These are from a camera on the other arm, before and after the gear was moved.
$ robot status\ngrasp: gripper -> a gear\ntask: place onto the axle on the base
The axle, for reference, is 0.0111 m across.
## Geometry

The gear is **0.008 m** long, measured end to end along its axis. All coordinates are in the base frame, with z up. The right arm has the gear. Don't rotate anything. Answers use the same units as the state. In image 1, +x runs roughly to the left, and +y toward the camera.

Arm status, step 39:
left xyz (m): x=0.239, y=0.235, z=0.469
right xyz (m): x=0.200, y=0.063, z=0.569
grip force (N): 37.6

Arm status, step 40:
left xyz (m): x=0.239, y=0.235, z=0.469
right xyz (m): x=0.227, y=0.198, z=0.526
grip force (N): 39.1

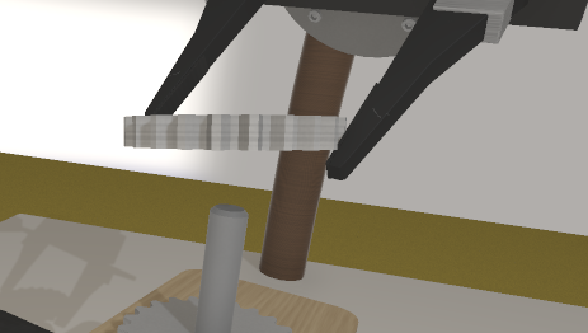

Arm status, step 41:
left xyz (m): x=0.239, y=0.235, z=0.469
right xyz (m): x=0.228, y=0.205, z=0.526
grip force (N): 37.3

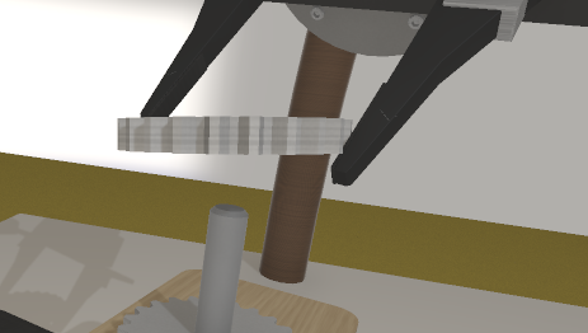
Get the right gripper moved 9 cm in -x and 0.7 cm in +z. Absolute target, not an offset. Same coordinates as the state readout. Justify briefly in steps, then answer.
Now at x=0.228, y=0.205, z=0.526
Move by x=-0.090, y=0.000, z=0.007
x: 0.228 - 0.090 = 0.138
y: 0.205 + 0.000 = 0.205
z: 0.526 + 0.007 = 0.533
=> x=0.138, y=0.205, z=0.533
